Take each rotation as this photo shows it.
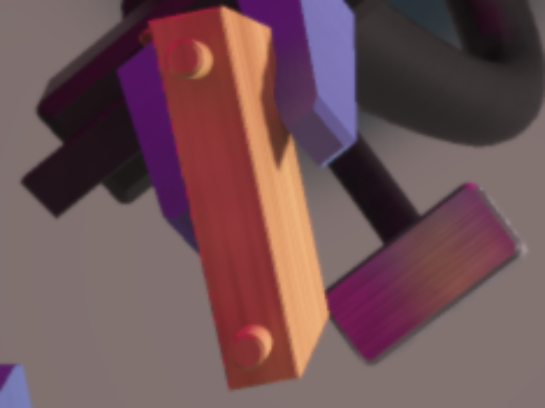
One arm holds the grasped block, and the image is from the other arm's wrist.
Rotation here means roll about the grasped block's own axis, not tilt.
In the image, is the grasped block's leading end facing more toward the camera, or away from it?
toward
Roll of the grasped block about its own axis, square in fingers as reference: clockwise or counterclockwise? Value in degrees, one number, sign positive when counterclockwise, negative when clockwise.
-27
